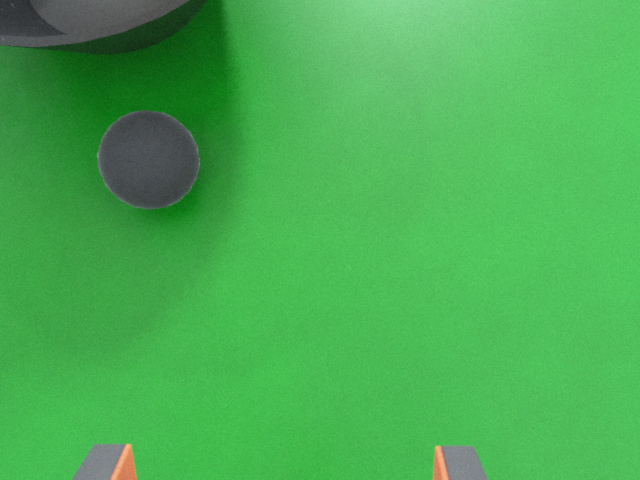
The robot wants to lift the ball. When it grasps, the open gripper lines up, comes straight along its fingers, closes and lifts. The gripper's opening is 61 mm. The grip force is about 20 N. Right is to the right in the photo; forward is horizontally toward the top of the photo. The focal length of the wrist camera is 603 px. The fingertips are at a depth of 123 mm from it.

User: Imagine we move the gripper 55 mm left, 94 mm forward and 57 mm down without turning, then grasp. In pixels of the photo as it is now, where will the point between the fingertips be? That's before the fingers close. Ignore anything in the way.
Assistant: [142, 163]

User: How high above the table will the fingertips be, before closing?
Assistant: 20 mm

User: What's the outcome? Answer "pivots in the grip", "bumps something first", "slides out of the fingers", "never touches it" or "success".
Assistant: success
